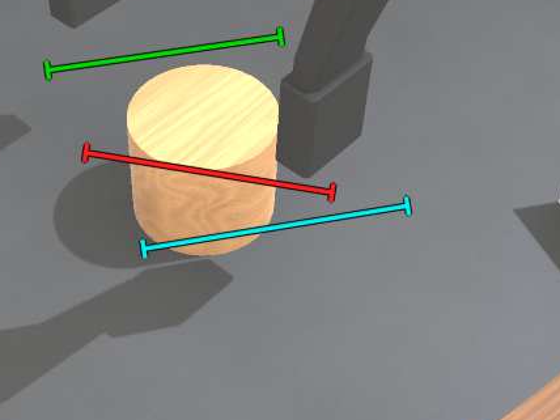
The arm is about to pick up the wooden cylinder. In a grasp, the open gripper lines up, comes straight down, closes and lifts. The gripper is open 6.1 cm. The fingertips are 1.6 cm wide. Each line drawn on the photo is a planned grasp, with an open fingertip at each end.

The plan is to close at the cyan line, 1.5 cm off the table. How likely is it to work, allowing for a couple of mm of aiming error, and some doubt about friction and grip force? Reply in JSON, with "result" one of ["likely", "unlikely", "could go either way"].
{"result": "unlikely"}
